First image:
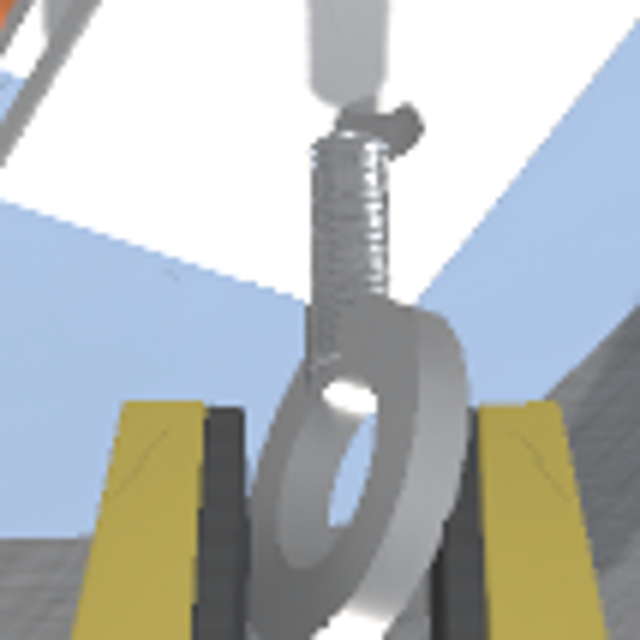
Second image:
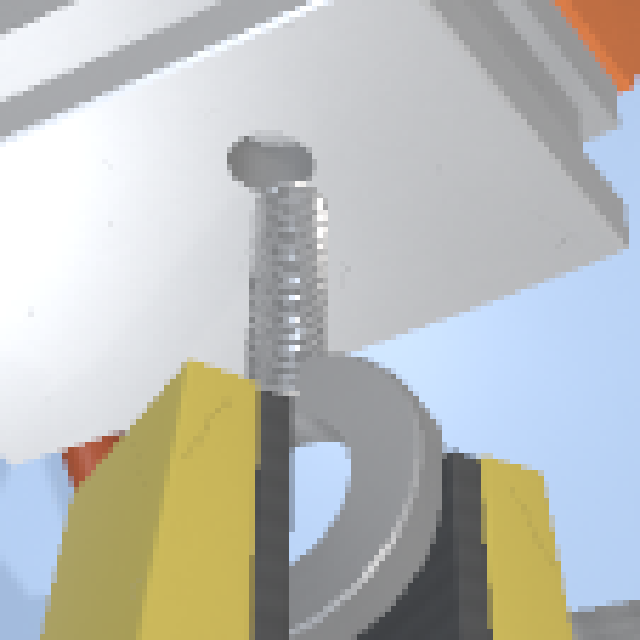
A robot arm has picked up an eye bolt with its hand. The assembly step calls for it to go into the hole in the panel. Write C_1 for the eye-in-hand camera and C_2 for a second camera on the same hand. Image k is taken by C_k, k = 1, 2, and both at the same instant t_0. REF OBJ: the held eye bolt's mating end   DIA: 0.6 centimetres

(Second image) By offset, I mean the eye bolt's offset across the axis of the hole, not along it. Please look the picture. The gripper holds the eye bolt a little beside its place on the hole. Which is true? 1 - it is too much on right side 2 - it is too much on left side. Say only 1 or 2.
1
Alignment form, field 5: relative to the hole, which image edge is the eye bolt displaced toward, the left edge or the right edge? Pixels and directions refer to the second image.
Right edge
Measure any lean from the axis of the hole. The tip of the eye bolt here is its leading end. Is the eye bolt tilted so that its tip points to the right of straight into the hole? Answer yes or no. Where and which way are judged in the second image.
no
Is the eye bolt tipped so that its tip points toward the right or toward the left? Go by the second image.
Its tip points toward the left.
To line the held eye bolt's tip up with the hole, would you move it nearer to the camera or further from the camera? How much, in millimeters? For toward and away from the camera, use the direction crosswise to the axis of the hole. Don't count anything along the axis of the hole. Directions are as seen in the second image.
1.4 mm nearer
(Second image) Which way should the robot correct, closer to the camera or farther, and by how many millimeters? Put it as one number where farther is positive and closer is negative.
-1.4 mm
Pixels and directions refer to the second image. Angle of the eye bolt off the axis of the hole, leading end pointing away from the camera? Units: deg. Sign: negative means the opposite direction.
0.5
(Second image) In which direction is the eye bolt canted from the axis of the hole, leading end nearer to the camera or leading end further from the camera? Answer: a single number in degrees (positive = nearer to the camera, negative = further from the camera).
-0.5
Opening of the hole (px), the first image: (377, 129)
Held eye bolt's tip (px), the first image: (347, 155)
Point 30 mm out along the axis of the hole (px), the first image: (407, 450)
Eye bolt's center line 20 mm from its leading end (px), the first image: (349, 371)
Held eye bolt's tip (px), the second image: (291, 206)
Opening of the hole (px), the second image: (270, 163)
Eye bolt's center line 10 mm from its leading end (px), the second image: (288, 303)
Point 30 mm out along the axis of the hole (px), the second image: (234, 473)
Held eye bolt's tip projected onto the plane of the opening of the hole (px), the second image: (294, 178)
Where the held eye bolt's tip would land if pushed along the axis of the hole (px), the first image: (345, 126)
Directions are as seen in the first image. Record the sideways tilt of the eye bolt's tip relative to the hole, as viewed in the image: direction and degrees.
Right, 2.7°
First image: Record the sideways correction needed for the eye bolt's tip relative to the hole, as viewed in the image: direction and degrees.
Left, 2.7°
